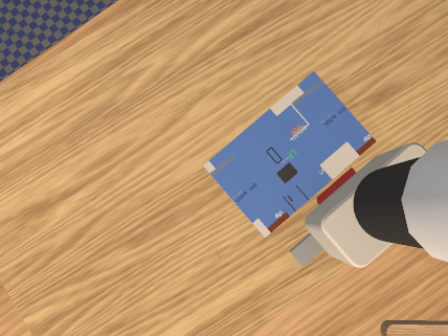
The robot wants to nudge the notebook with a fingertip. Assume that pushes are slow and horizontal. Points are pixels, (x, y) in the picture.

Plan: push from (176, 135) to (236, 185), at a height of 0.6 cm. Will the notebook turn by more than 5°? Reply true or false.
true
